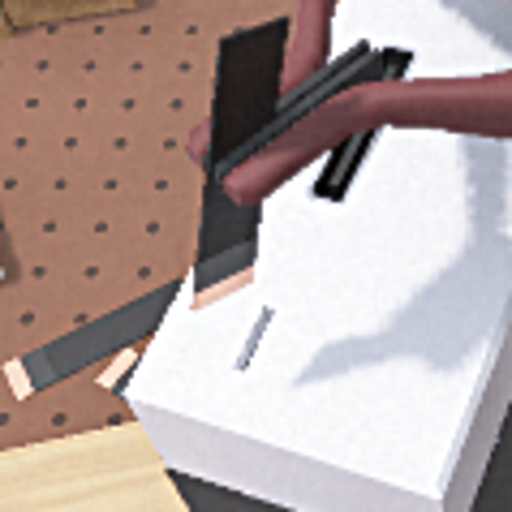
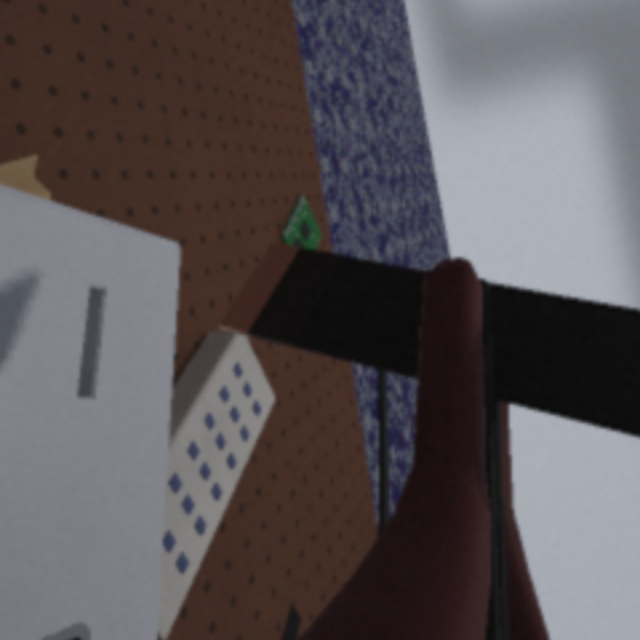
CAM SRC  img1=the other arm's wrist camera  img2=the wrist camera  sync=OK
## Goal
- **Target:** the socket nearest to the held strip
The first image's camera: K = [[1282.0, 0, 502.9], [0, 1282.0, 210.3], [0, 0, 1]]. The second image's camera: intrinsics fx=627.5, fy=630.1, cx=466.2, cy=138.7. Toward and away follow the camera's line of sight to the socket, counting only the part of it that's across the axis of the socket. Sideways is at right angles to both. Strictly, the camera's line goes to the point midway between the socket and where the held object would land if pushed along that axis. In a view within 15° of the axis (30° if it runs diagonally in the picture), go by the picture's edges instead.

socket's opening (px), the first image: [254, 338]
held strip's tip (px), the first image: [222, 296]
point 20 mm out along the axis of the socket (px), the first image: [231, 275]
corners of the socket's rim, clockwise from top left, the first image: [264, 305], [276, 308], [244, 372], [232, 368]
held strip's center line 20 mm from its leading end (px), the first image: [235, 193]
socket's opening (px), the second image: [92, 341]
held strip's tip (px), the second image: [248, 283]
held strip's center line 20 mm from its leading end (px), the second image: [406, 318]
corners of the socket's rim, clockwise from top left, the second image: [91, 286], [104, 289], [93, 397], [79, 397]
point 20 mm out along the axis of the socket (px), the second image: [252, 314]
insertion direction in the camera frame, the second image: [-0.97, 0.20, 0.16]
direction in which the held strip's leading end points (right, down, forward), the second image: [-0.91, -0.08, 0.40]
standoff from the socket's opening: 19 mm
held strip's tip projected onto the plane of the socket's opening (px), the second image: [95, 310]
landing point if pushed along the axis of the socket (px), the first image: [246, 356]
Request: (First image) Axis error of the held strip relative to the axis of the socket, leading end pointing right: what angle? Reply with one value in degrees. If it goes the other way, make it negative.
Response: -19
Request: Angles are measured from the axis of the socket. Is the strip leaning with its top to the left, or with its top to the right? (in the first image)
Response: Top to the right
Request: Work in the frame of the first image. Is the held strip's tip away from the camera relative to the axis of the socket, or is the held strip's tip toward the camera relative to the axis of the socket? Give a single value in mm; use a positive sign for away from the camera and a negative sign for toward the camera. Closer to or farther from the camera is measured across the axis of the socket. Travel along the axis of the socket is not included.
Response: -3
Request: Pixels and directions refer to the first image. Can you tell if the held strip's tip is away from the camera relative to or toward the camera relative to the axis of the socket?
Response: toward
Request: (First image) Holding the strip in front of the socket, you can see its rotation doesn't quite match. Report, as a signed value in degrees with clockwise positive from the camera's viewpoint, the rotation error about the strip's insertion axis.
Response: +25 degrees
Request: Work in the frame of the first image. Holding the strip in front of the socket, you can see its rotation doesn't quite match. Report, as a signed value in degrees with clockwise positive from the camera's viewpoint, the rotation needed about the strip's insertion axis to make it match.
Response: -25 degrees
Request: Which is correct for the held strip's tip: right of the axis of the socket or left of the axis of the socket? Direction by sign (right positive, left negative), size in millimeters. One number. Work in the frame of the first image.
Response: -2
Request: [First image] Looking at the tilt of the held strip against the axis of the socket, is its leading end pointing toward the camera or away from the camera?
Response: toward
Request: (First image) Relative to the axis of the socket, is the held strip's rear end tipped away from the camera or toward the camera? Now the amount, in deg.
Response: away, 10°
